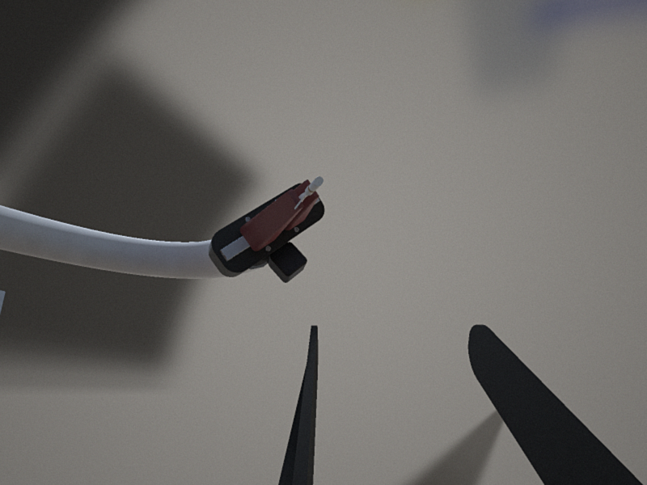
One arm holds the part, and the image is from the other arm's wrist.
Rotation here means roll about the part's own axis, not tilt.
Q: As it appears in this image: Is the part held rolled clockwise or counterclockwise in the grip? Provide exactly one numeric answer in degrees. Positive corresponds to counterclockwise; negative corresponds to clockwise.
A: 18
